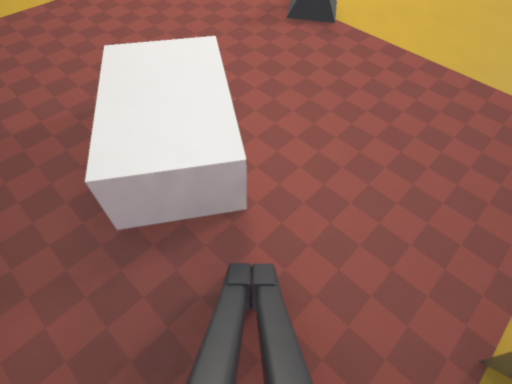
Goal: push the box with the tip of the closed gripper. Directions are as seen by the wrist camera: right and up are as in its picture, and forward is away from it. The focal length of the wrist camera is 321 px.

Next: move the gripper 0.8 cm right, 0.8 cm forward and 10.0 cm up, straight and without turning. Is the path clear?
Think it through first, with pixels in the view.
Path of the gripper's tip: (251, 275) to (268, 76)
Height above the table: 0.6 cm to 5.9 cm
After 4.6 cm, a finger hits the box at (239, 169).
Answer: No.
